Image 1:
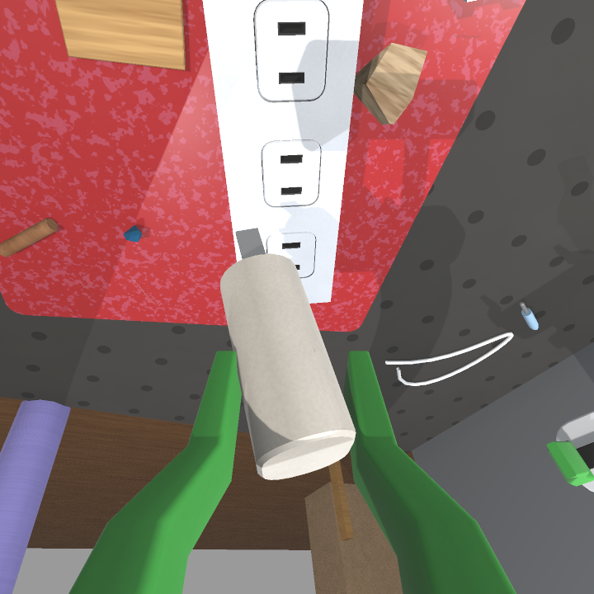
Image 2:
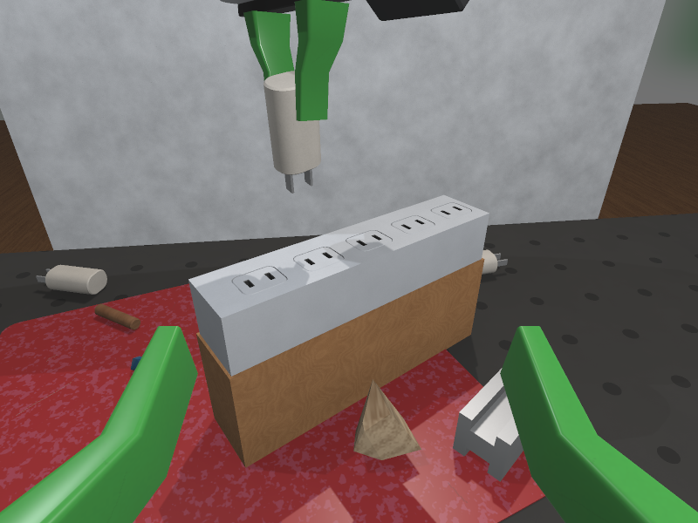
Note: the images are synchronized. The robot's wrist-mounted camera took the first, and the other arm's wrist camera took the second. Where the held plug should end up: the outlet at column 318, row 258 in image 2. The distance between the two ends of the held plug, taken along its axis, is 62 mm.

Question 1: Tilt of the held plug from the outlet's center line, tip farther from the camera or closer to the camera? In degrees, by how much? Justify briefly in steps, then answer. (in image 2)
If it were straight, the held plug would be seen about 69° from end-on
It's seen about 57° from end-on
Its tail end leans 69 - 57 = 12° closer to the camera, so its tip points farther from the camera
=> 12 degrees farther
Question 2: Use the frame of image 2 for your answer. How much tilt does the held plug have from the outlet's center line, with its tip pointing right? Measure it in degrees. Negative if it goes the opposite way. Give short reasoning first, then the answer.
Tip at [299, 187]
50 mm back along its center line: [292, 102]
If it were straight, that would be at [294, 96]
The difference has a component of 2.2 px left
At about 1.97 px/mm, that's 2.2 / 1.97 = 1.1 mm
Its tail end leans asin(1.1 / 50) = 1° that way, so its tip points right
=> 1
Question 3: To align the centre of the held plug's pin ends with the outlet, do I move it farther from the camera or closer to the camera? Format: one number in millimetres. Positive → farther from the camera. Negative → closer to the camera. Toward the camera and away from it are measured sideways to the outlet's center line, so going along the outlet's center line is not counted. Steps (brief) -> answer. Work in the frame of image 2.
Image 2: tip at [299, 187], outlet at [318, 258]
Image 1: tip at [248, 246], outlet at [291, 175]
Let g be the gap along the axis, d the offset away from image 2's camera, and s the offset to the right in image 2
s ≈ -9.1 mm
In image 2 it looks 41.3 mm out along the axis: 0.87 g + 0.5 d + 0.01 s = 41.3
In image 1 it looks 16.9 mm out along the axis: 0.49 g - 0.59 d - 0.64 s = 16.9
Solving: g = 39.5 mm, d = 14.0 mm
=> -14.0
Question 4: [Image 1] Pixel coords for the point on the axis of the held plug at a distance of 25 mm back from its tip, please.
[267, 314]
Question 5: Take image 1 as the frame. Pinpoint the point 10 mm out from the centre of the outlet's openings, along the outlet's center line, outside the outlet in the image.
[294, 189]
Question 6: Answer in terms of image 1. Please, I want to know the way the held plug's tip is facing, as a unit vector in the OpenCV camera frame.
[-0.26, -0.78, 0.57]
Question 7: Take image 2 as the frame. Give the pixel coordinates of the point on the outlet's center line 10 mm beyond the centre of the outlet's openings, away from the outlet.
[318, 243]
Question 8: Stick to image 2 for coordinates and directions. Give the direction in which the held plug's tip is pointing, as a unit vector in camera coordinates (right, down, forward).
[0.00, 0.74, 0.67]
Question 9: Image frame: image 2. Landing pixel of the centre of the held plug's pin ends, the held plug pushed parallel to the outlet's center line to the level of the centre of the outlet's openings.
[303, 247]
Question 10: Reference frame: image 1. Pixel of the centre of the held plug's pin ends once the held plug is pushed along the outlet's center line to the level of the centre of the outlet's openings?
[245, 178]
